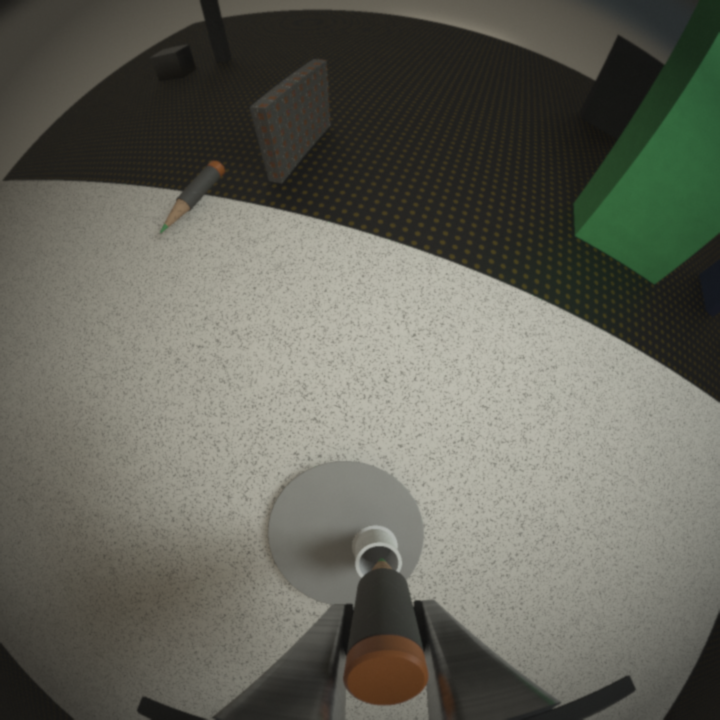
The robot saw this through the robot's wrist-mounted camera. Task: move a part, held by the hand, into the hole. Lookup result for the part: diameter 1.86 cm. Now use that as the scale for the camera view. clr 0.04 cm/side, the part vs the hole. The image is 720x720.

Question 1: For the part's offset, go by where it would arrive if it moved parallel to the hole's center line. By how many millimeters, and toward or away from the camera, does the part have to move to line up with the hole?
5 mm away from the camera.

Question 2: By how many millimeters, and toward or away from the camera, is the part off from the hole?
5 mm toward the camera.

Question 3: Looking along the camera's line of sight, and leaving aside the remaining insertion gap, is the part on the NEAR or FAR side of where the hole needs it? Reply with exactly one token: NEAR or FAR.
NEAR

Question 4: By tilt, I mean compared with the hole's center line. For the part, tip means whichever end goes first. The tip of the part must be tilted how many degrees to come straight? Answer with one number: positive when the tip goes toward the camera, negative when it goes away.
-2°

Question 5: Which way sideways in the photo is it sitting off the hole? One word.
right

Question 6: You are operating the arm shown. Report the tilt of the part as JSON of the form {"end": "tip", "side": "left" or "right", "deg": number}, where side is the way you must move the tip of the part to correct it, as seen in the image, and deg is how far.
{"end": "tip", "side": "left", "deg": 4}

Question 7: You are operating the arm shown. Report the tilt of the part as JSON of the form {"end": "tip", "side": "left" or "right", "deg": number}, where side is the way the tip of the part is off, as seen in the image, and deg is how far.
{"end": "tip", "side": "right", "deg": 4}

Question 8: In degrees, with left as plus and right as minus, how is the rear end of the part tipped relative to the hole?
+4°
